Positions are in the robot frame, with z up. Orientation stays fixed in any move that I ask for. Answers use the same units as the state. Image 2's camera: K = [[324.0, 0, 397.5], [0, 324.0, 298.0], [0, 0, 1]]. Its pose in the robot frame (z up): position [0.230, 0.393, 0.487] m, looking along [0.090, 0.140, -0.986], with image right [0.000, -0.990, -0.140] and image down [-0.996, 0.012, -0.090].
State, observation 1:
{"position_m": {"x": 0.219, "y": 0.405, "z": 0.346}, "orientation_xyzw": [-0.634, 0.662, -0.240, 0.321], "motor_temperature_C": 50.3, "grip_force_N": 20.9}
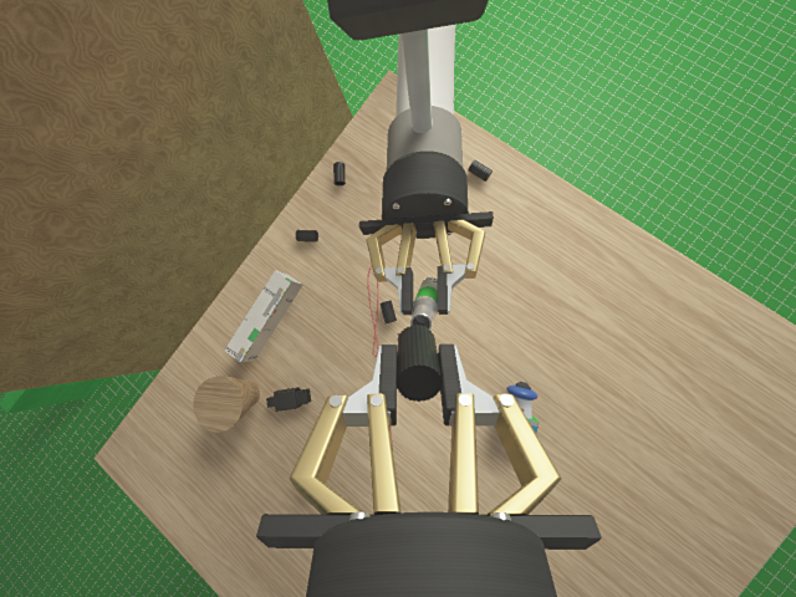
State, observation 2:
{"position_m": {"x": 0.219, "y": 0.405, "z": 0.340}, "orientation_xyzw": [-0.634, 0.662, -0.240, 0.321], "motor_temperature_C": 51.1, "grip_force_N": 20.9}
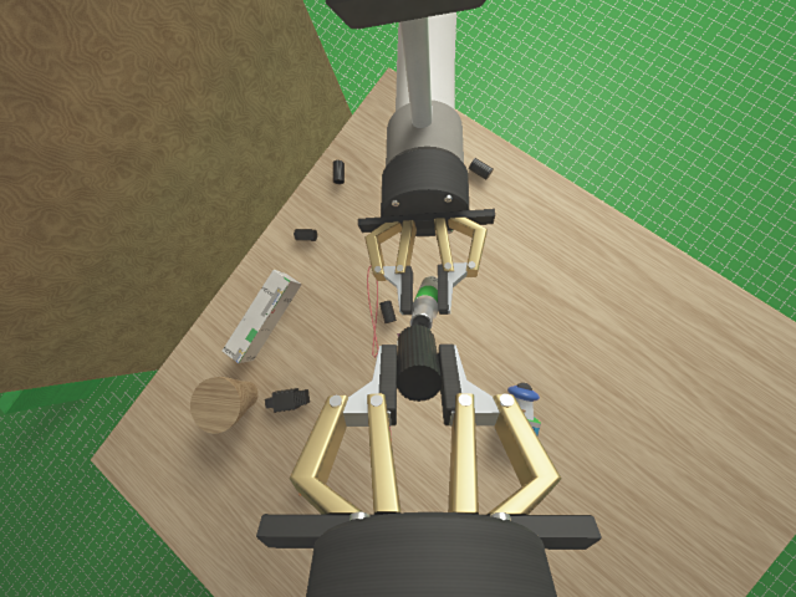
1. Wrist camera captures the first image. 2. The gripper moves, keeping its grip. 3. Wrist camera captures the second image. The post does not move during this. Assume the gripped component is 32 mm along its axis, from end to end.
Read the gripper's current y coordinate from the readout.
0.405 m
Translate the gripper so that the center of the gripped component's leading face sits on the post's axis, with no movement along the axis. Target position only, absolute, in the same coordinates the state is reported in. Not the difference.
{"x": 0.219, "y": 0.405, "z": 0.340}
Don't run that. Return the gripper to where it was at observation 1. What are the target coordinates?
{"x": 0.219, "y": 0.405, "z": 0.346}
